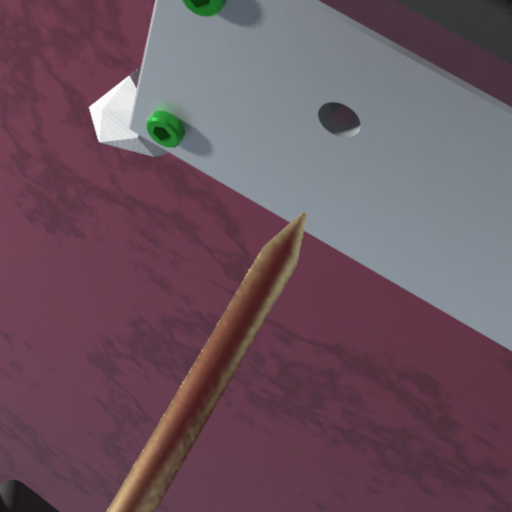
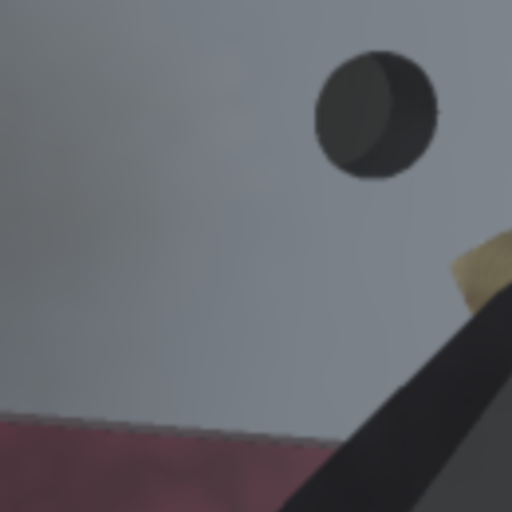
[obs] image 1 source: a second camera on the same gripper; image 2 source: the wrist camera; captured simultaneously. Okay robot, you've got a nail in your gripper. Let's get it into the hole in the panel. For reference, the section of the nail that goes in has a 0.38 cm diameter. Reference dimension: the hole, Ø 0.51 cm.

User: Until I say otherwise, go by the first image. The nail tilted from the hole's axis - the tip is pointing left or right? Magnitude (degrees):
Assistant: Left, 1°
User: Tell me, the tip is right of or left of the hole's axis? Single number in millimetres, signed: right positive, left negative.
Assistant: 2.2
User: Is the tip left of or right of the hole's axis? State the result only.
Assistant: Right
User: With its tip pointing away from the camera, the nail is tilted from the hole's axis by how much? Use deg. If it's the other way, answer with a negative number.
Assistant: -1
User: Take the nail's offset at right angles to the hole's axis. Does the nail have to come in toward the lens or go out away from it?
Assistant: out
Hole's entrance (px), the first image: x=339, y=120
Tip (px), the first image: x=304, y=214
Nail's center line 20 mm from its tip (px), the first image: x=212, y=371
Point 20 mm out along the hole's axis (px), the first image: x=255, y=253
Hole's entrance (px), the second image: x=377, y=115
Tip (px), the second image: x=457, y=267
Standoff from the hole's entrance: 15.7 mm
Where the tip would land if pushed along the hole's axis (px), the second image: x=302, y=216
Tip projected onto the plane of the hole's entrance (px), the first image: x=370, y=106
